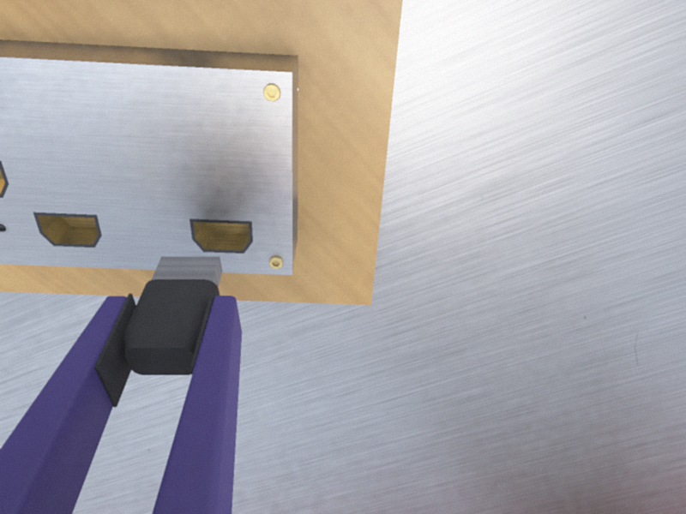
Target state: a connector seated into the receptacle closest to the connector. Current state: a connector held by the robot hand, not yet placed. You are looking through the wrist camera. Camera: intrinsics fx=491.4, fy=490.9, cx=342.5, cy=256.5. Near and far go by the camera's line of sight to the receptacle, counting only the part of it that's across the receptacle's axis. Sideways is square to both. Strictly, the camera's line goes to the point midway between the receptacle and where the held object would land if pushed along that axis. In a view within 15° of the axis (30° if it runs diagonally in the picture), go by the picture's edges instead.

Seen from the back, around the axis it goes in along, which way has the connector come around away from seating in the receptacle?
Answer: Counterclockwise

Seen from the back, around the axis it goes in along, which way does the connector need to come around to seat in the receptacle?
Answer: Clockwise

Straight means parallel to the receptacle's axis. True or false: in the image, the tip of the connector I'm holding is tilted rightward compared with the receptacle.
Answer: False

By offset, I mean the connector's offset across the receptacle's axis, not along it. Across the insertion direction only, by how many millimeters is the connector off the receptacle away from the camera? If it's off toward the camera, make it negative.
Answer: +3.8 mm

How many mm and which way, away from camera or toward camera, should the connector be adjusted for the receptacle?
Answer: 3.8 mm toward the camera.

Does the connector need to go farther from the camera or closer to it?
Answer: Closer to the camera, by 3.8 mm.

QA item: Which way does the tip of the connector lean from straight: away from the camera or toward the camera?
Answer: The tip leans 6° toward the camera.

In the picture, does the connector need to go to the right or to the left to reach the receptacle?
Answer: It needs to go to the right.
